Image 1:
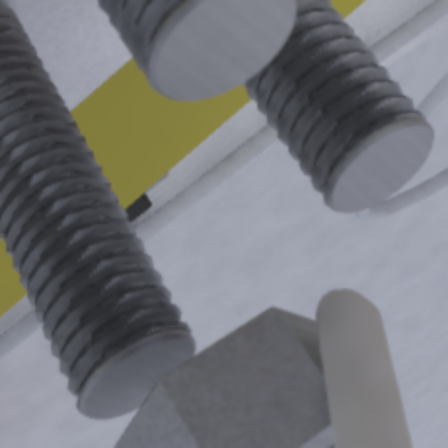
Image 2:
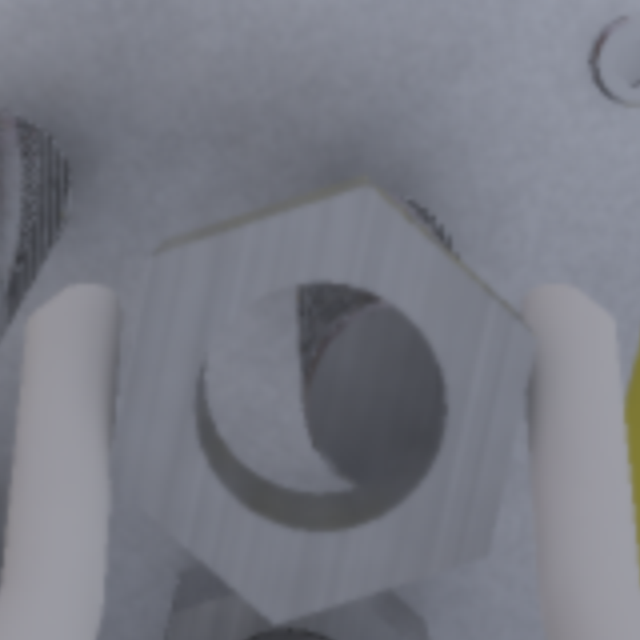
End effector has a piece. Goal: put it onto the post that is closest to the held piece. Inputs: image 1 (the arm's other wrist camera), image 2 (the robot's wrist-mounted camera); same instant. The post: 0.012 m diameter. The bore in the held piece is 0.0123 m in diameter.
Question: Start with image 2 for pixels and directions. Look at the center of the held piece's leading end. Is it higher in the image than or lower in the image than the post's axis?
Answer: Higher
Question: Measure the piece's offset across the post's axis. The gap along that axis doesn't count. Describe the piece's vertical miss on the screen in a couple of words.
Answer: Too far up
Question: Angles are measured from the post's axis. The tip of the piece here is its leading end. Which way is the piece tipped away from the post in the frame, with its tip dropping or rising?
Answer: dropping
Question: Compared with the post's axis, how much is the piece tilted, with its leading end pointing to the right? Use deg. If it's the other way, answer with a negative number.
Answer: +1
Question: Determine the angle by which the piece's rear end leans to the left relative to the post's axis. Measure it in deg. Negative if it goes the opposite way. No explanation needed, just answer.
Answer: +1
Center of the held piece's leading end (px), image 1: [215, 386]
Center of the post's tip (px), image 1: [140, 379]
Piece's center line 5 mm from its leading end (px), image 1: [247, 438]
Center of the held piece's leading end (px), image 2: [320, 379]
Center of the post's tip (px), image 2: [408, 401]
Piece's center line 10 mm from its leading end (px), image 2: [320, 407]
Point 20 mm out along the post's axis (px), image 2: [431, 496]
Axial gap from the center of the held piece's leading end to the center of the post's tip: 4 mm
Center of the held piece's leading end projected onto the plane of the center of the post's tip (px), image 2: [319, 362]
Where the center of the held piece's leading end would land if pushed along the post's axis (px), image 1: [191, 343]
